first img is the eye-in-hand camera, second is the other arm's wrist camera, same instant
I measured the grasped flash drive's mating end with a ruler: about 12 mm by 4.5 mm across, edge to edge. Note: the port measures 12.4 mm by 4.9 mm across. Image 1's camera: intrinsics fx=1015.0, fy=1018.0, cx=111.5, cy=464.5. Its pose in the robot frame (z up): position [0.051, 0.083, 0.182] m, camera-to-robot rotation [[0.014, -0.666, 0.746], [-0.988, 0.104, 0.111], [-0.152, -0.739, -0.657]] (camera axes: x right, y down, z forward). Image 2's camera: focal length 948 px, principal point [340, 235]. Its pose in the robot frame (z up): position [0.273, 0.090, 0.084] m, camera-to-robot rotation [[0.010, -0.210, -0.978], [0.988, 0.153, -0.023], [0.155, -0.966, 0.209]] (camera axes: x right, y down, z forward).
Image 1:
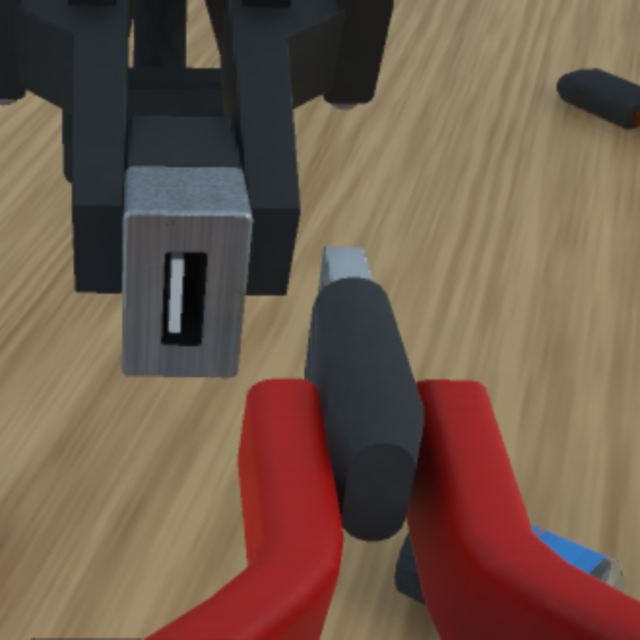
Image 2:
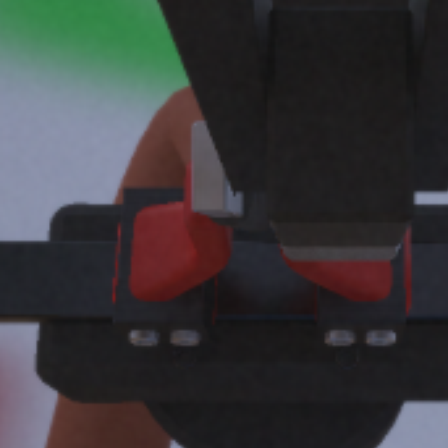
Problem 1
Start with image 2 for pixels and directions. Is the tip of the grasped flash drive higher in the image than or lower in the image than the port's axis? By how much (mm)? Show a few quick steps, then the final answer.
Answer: Tip at [209, 166], port at [340, 177]
Gap along the axis ≈ 1.9 mm
Pushed straight in, it lands at [207, 163]
Its miss has a component of 13.6 px toward the top of the picture
Scale that way ≈ 7.48 px/mm
Offset = 13.6 / 7.48 = 1.8 mm
Answer: 1.8 mm higher

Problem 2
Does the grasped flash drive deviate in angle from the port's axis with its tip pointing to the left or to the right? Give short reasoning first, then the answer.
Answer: Tip at [209, 166]
30 mm back along its center line: [249, 186]
If it were straight, that would be at [234, 206]
The difference has a component of 15.5 px to the right
At about 6.08 px/mm, that's 15.5 / 6.08 = 2.5 mm
Its tail end leans asin(2.5 / 30) = 5° that way, so its tip points to the left
Answer: left

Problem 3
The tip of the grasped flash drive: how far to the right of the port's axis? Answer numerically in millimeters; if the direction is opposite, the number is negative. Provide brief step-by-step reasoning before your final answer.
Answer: Tip at [209, 166], port at [340, 177]
Gap along the axis ≈ 1.9 mm
Pushed straight in, it lands at [207, 163]
Its miss has a component of 133.4 px to the left
Scale that way ≈ 7.64 px/mm
Offset = 133.4 / 7.64 = 17.5 mm
Answer: -17.5

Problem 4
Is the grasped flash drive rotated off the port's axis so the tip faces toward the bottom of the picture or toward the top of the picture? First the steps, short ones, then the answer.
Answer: Tip at [209, 166]
30 mm back along its center line: [249, 186]
If it were straight, that would be at [234, 206]
The difference has a component of 19.4 px toward the top of the picture
At about 5.98 px/mm, that's 19.4 / 5.98 = 3.2 mm
Its tail end leans asin(3.2 / 30) = 6° that way, so its tip points toward the bottom of the picture
Answer: down

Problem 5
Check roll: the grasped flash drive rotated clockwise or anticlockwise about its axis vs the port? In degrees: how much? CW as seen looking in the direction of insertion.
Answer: 0 deg
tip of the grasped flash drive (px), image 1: [336, 296]
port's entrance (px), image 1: [183, 300]
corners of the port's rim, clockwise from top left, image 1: [164, 251], [208, 252], [201, 346], [161, 345]
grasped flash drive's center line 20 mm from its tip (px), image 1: [353, 375]
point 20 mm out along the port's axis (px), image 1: [190, 396]
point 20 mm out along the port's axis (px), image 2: [340, 204]
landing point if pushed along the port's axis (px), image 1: [334, 288]

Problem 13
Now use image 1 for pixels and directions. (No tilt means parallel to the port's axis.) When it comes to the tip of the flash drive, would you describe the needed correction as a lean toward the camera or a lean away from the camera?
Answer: Toward
